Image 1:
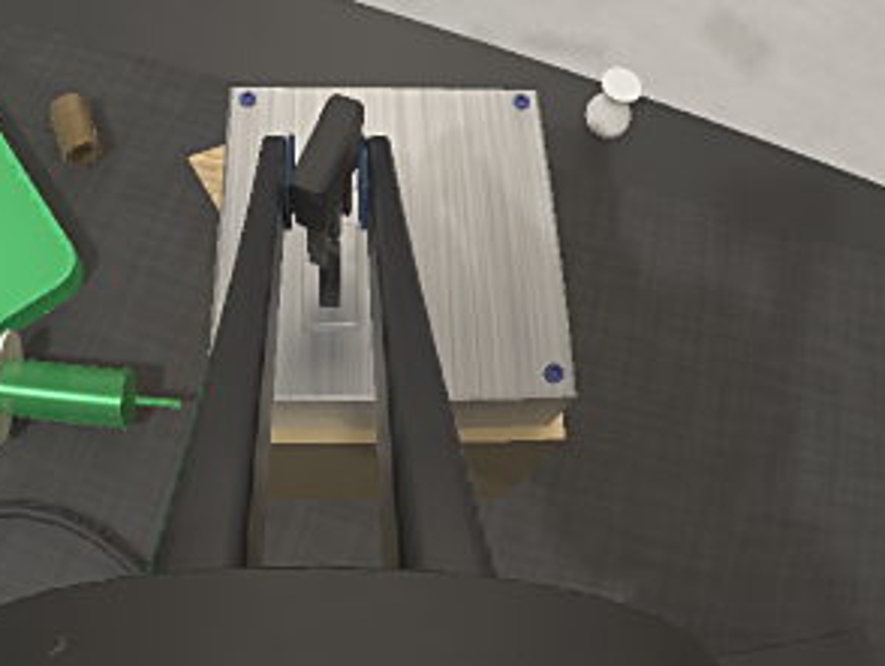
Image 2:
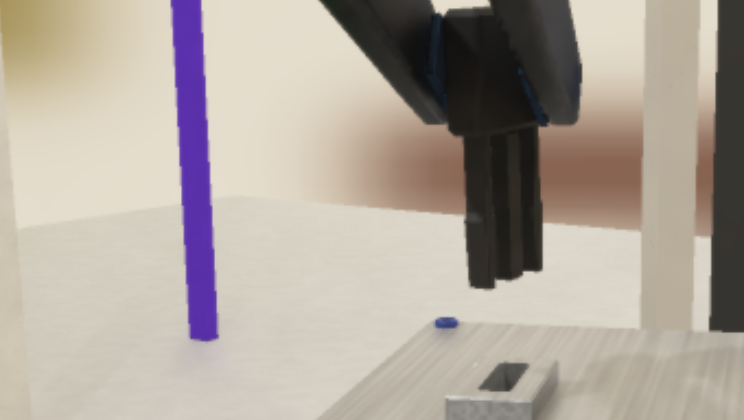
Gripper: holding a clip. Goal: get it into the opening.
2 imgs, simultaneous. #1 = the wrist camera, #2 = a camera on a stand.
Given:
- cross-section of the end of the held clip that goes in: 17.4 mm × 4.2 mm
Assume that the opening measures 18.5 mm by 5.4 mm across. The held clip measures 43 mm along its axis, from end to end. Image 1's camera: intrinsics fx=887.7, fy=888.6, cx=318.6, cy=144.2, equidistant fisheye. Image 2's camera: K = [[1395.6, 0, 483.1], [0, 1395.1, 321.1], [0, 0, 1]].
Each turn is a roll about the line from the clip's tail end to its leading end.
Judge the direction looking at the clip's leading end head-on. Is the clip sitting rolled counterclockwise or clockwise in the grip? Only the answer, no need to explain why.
Counterclockwise
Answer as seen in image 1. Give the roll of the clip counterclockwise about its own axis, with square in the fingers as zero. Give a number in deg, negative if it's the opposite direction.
-22
